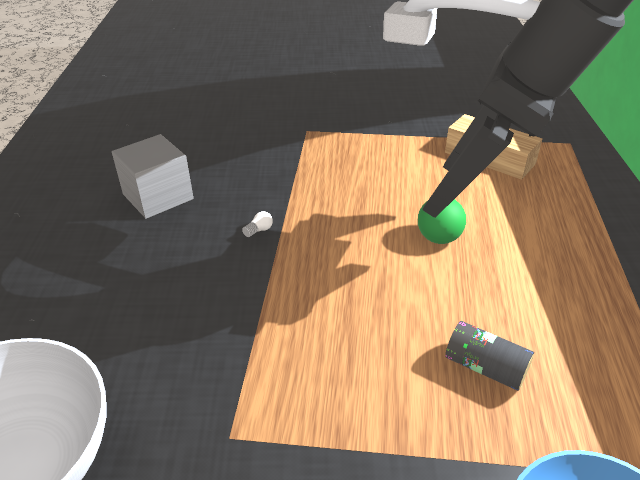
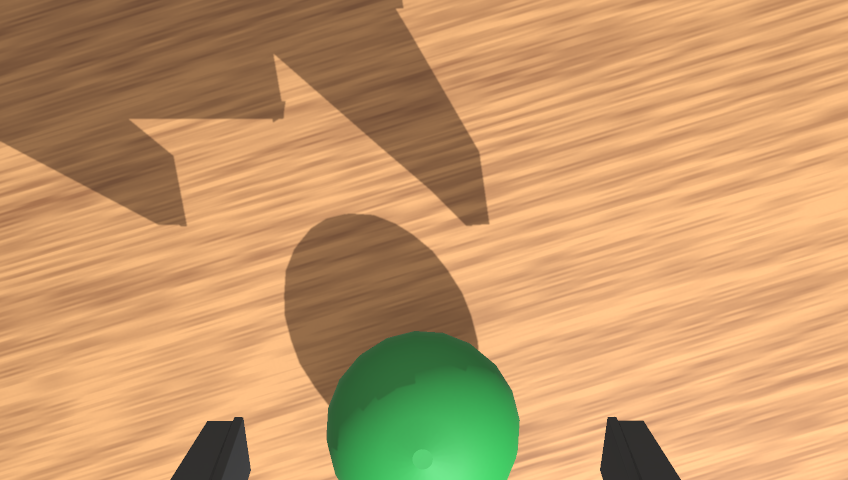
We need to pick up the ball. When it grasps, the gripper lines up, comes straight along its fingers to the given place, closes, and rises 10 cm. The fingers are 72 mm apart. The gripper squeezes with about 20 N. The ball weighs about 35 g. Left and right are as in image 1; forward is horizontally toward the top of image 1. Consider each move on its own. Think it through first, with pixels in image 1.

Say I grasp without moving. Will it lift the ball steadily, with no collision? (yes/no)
Open fingertips: (429, 210) and (448, 171)
Their height above the table: 58 mm
Way in: clear.
Between the pads: nothing. They close 9 mm short of it.
Answer: no

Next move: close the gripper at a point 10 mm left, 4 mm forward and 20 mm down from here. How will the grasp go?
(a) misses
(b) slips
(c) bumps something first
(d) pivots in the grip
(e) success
Open fingertips: (416, 224) and (435, 185)
Their height above the table: 38 mm
Way in: clear.
The fingers overlap it by 13 mm from their tips.
They meet a corner or a slope.
That's too steep for friction to hold.
Answer: b

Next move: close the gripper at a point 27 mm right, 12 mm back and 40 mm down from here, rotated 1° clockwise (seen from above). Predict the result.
Open fingertips: (454, 251) and (471, 209)
Their height above the table: 19 mm
Way in: clear.
The fingers overlap it by 13 mm from their tips.
They meet a corner or a slope.
That's too steep for friction to hold.
Answer: It slips out as the fingers close.

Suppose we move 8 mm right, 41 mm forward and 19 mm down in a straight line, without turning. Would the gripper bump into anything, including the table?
Path of the gripper's tip: (439, 190) to (438, 182)
Height above the table: 58 mm to 40 mm
After 28 mm, a finger hits the ball at (435, 208).
Answer: Yes.

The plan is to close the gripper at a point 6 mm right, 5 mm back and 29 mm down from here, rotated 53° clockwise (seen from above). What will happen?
Open fingertips: (408, 222) and (475, 210)
Their height above the table: 30 mm
Way in: clear.
The fingers overlap it by 18 mm from their tips.
Width at the pads: 45 mm
Once gripped, the pads press on it about 10° from head-on.
Weight: about 35 g
Center of mass: (441, 220)
The pads can hold that.
Answer: It's held firmly, and lifts cleanly.

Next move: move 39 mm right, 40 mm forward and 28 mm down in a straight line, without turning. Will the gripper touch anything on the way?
Path of the gripper's tip: (439, 190) to (467, 189)
Height above the table: 58 mm to 30 mm
After 28 mm, a finger hits the ball at (449, 213).
Answer: Yes.
